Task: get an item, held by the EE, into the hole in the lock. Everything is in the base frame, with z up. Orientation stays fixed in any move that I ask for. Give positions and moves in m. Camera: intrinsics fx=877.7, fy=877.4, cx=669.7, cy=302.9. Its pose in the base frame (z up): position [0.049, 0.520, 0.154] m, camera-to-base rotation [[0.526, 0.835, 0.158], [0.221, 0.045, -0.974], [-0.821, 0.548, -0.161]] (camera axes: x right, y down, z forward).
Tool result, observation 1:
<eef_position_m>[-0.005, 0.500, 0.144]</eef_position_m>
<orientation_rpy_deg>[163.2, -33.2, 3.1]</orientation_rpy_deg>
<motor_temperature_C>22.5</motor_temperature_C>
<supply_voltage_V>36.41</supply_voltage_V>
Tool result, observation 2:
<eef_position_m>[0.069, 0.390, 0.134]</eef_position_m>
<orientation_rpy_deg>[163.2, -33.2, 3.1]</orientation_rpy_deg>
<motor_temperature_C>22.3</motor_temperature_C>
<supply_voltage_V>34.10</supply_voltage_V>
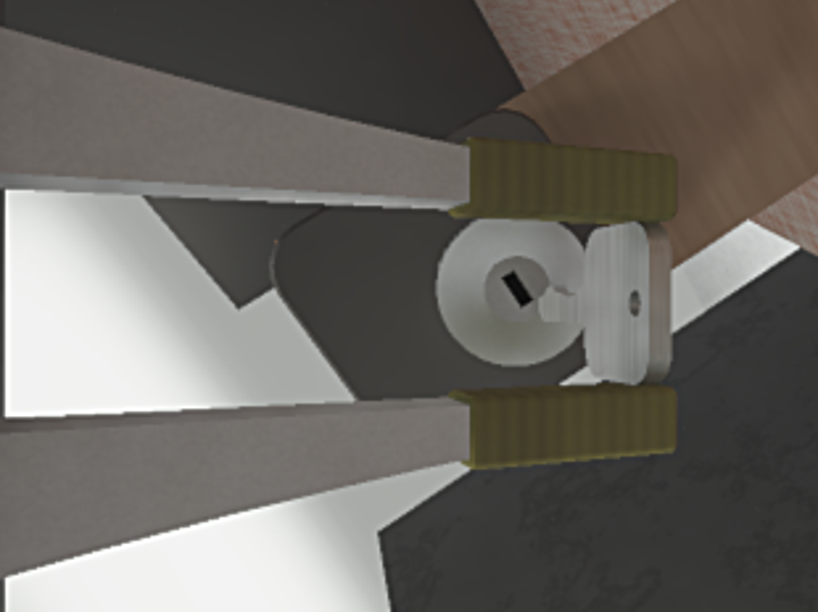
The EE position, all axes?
[0.069, 0.390, 0.134]
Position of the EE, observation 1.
[-0.005, 0.500, 0.144]
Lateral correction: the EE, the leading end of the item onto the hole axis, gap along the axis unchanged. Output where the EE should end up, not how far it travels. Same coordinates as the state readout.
[0.064, 0.390, 0.137]
